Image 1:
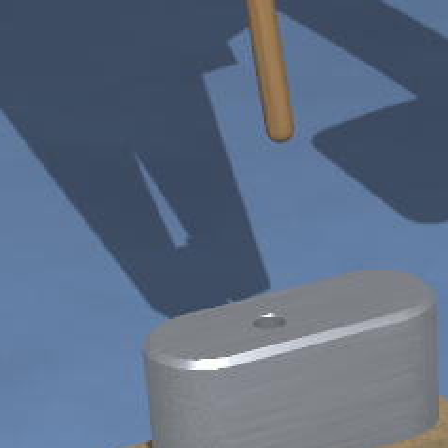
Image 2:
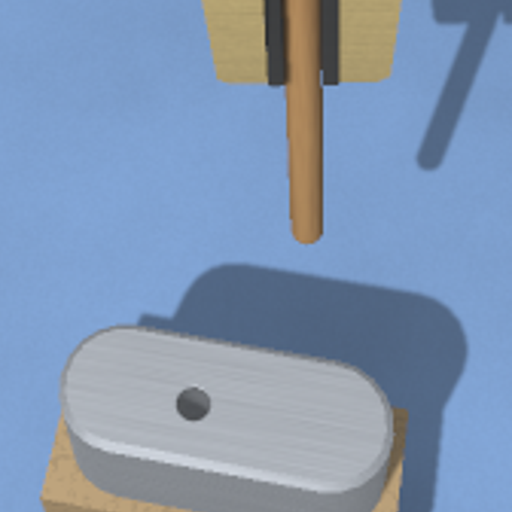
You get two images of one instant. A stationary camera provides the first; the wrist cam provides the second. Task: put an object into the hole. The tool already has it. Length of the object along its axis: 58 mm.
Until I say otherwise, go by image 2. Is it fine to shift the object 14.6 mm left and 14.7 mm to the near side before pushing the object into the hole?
No. Tilt the object's top 2° right and 7° to the near side, pivoting on its tip. Then make that move, and push it straight in.
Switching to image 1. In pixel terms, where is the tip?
[281, 142]
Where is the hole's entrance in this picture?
[269, 321]
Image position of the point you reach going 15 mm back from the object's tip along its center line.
[265, 39]
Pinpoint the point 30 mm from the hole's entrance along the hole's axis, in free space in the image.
[256, 117]
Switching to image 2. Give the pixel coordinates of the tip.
[307, 236]
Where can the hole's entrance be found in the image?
[193, 403]
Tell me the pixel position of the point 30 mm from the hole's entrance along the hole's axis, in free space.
[185, 311]
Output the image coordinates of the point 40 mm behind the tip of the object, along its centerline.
[302, 35]
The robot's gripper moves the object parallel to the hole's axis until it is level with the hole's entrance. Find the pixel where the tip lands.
[303, 295]
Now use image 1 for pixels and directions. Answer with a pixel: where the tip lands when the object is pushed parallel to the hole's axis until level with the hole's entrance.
[288, 259]
